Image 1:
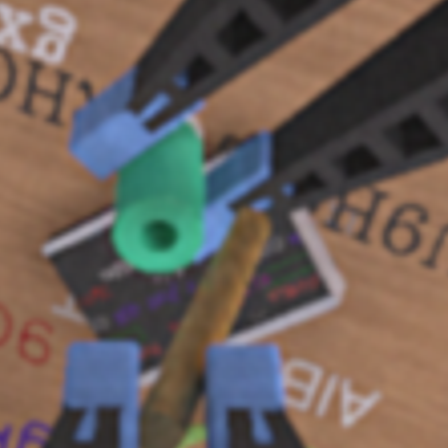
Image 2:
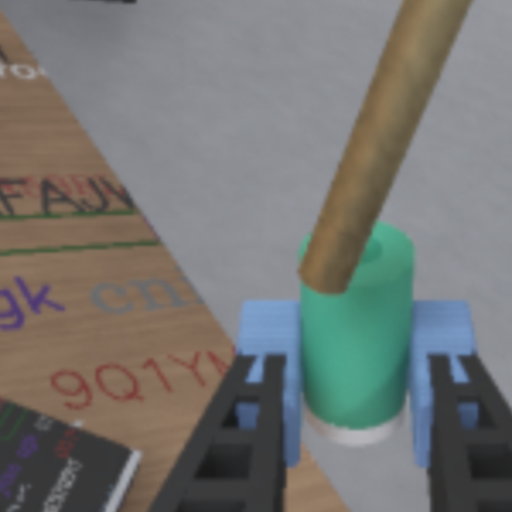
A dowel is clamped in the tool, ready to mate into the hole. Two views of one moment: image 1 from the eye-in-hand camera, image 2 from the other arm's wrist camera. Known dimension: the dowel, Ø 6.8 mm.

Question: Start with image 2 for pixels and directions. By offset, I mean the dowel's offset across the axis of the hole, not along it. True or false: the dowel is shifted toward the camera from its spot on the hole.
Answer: True
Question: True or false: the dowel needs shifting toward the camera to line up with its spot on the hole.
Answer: False
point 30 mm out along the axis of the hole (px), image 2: (359, 53)
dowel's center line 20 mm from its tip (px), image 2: (377, 145)
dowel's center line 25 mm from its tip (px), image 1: (223, 286)
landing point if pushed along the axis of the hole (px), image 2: (324, 327)
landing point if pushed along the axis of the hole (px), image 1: (248, 198)
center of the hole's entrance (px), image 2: (357, 249)
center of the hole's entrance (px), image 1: (158, 236)
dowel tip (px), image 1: (250, 225)
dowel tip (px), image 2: (323, 277)
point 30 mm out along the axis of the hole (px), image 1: (156, 347)
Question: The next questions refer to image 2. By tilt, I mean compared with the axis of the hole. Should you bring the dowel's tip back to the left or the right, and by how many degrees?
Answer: The right, 19°
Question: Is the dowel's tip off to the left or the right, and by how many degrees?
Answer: The left, 19°
